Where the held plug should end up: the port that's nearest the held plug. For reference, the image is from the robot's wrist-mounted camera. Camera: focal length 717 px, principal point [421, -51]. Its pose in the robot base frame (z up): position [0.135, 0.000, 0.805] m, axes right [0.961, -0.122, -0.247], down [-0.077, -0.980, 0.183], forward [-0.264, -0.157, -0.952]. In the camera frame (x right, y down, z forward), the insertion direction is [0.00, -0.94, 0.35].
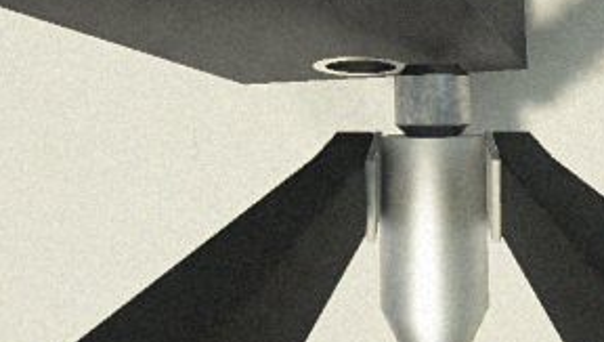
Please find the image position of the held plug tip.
[432, 64]
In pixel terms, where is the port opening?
[360, 66]
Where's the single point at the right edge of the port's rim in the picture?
[396, 67]
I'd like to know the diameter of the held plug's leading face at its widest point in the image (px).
52 px
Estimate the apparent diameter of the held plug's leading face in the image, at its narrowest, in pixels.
3 px
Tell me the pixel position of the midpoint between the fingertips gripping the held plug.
[433, 167]
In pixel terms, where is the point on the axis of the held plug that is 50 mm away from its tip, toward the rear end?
[434, 331]
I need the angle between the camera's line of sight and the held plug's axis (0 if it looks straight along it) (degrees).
87°
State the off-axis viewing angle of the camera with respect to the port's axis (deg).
79°
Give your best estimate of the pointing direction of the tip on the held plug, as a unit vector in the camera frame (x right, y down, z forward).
[-0.01, -0.98, 0.21]
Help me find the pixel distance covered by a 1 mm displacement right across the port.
4.5
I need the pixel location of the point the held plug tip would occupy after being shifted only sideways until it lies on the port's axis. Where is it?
[360, 76]
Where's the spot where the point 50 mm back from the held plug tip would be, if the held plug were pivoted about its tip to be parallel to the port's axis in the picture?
[433, 340]
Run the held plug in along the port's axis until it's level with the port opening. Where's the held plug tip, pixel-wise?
[432, 54]
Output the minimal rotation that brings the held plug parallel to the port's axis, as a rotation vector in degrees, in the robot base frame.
[-8, 1, 2]
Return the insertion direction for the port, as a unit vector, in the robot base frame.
[-0.02, 0.87, -0.50]
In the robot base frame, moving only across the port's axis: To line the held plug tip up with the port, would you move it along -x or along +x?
-x
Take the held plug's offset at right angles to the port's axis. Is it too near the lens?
Yes
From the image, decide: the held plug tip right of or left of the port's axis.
right
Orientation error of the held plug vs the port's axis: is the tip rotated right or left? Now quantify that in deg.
left, 1°
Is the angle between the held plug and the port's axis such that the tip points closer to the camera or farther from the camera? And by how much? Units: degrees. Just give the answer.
closer, 8°
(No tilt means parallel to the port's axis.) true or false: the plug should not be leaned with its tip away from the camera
false
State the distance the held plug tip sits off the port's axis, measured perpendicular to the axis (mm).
20.4 mm
